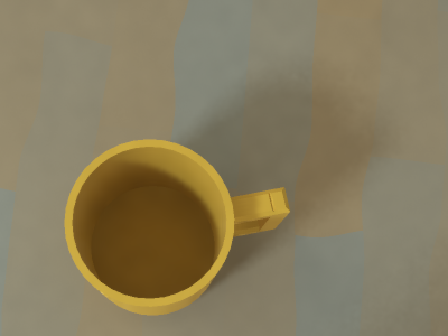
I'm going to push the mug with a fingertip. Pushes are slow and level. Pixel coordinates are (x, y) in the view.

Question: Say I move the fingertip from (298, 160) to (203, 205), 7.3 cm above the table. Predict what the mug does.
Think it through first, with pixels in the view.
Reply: In the view, it goes mostly left.
The center of mass is at (163, 235). Projected to the push's height, it's at (163, 222).
The push's line passes through the center of mass.
Pushing left, through the center of mass, slides it with almost no turn.
Answer: It slides along with almost no turn.
